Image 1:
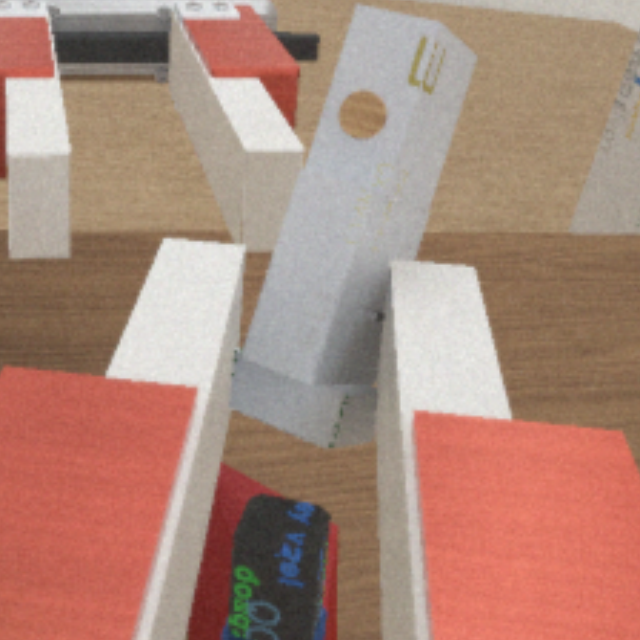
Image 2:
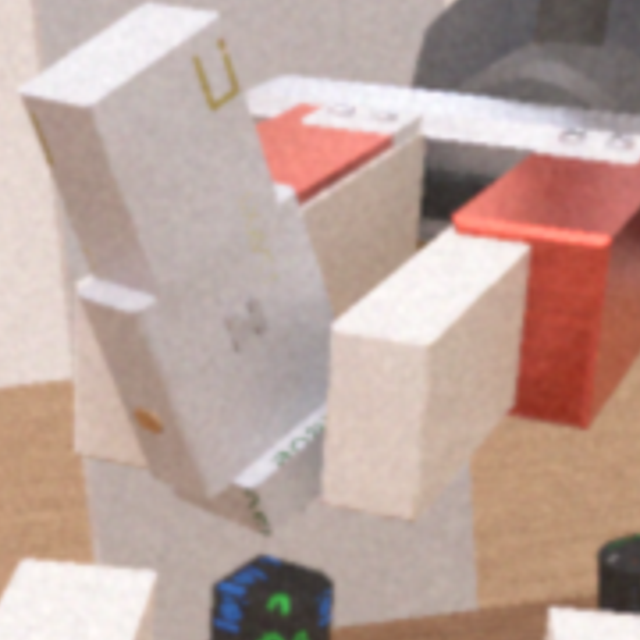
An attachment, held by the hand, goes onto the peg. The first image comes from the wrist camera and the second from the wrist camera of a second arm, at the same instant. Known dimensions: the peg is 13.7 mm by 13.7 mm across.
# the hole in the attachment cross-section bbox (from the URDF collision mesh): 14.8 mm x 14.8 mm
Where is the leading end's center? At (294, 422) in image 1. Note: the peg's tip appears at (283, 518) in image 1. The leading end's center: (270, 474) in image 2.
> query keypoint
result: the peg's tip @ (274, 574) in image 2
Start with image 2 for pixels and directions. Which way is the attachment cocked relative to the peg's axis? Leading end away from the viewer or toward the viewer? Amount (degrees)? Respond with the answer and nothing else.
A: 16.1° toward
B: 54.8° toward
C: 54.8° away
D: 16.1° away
D
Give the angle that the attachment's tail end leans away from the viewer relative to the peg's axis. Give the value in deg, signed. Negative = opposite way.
-16.1
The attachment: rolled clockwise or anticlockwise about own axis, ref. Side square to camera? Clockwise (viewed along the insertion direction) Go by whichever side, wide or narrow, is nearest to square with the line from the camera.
Anticlockwise
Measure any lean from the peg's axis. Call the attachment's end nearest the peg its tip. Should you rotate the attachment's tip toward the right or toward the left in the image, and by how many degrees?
Toward the left, 19.1°
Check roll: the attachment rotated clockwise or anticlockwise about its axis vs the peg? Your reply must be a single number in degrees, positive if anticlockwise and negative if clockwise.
-16.9
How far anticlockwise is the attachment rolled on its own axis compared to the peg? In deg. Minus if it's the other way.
-16.9
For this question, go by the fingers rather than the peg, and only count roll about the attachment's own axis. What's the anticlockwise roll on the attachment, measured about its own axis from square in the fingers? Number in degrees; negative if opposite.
-23.3
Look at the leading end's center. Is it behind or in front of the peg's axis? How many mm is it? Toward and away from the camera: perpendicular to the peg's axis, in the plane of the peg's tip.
2 mm in front
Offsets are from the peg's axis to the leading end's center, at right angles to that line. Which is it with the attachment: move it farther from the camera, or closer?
Move it farther from the camera, 2 mm.
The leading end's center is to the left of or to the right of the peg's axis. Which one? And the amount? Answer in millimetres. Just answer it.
1 mm left
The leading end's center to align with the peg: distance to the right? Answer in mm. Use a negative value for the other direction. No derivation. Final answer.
1
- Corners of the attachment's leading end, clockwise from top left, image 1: (212, 400), (266, 398), (373, 443), (327, 450)
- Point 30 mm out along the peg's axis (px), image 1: (296, 347)
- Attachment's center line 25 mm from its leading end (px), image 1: (343, 267)
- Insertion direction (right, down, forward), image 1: [-0.04, 0.94, 0.34]
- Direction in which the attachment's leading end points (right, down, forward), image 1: [-0.30, 0.95, 0.00]
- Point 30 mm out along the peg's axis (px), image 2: (288, 367)
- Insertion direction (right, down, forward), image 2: [-0.04, 0.93, 0.36]
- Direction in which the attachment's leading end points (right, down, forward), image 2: [0.31, 0.77, 0.55]
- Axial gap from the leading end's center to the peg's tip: 16 mm
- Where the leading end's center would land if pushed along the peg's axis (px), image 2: (263, 581)
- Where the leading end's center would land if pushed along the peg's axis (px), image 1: (288, 508)
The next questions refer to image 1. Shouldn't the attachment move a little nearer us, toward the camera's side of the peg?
Yes
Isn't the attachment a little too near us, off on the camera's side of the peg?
No
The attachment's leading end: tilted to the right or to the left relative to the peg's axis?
Left
